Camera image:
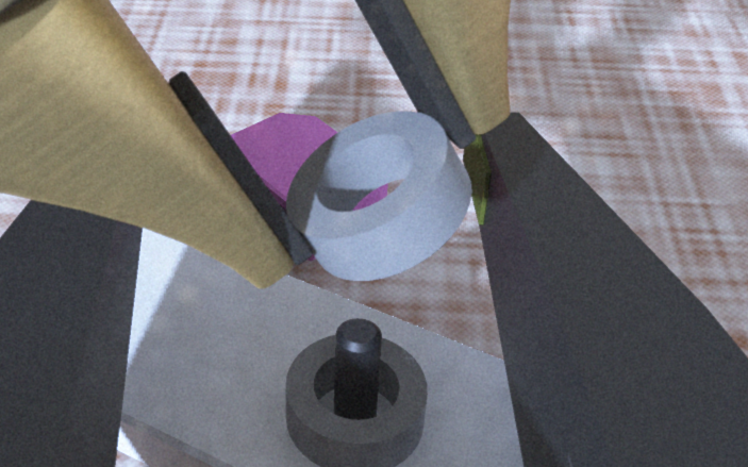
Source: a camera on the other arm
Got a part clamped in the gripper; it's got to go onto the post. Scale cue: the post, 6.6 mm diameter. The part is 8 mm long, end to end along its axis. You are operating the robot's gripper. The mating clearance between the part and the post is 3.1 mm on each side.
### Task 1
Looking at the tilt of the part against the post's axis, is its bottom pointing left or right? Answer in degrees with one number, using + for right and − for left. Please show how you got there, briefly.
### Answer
Bottom at (391, 215)
10 mm back along its center line: (355, 158)
If it were straight, that would be at (396, 150)
The difference has a component of 39.9 px left
At about 8.59 px/mm, that's 39.9 / 8.59 = 4.6 mm
Its tail end leans asin(4.6 / 10) = 27° that way, so its bottom points right
Answer: +27

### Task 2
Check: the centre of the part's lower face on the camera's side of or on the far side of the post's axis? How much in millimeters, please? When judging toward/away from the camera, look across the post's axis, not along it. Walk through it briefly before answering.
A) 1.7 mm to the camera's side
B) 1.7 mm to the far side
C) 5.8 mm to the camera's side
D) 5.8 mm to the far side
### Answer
Bottom at (391, 215), post at (359, 330)
Gap along the axis ≈ 26.8 mm
Pushed straight on, it lands at (381, 363)
Its miss has a component of 31.1 px towards the camera
Scale that way ≈ 5.36 px/mm
Offset = 31.1 / 5.36 = 5.8 mm
Answer: C
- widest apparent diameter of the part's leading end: 172 px
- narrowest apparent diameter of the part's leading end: 106 px
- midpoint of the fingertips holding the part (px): (368, 181)
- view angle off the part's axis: 52°
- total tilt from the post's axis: 28°
